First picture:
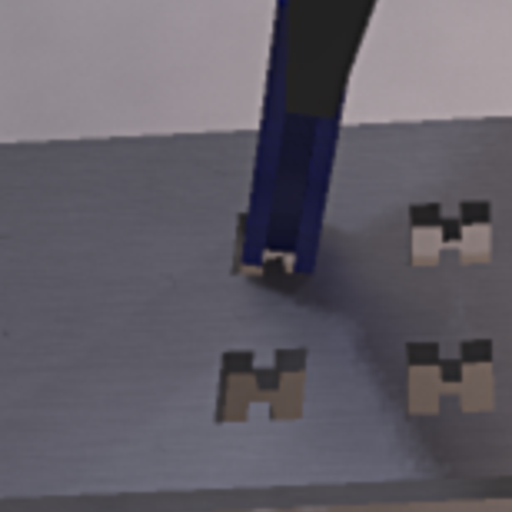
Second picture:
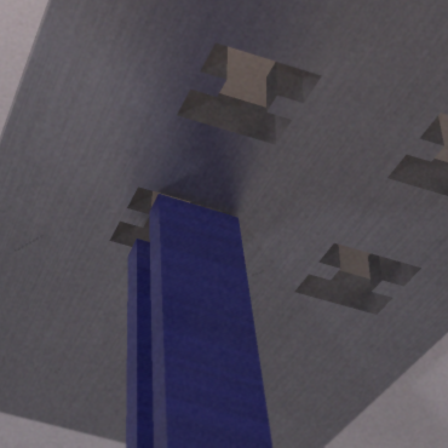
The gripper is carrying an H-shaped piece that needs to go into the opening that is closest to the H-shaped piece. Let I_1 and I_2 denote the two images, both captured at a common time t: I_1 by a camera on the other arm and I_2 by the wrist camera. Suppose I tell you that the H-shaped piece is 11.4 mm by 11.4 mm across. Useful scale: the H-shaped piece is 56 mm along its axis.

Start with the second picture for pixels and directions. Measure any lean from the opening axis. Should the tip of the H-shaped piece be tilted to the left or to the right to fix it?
The tip should be tilted to the right.
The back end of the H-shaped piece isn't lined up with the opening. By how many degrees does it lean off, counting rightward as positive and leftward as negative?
+5°
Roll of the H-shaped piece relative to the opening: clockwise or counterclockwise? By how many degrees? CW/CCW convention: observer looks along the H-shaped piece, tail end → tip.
clockwise, 2°
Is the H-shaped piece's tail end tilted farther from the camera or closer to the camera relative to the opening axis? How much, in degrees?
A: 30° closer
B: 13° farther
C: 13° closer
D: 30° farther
C
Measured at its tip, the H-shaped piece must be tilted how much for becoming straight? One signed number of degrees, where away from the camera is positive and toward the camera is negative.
-13°
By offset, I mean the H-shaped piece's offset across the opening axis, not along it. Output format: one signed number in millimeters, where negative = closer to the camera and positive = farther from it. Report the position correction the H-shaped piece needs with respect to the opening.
1
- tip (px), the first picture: (280, 243)
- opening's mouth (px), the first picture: (275, 241)
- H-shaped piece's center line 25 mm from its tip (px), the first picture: (297, 137)
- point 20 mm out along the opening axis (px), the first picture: (255, 155)
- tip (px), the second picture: (182, 234)
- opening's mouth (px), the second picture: (168, 227)
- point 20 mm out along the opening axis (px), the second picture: (156, 366)
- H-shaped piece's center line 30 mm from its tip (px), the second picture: (195, 429)
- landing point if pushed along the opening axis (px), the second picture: (183, 225)
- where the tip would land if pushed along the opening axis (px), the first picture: (281, 249)
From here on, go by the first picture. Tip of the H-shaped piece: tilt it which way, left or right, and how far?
14° to the right
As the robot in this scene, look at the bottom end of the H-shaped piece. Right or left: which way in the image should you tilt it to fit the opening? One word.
right
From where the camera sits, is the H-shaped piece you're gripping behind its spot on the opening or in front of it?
In front
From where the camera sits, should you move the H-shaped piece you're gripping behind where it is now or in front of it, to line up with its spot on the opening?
Behind
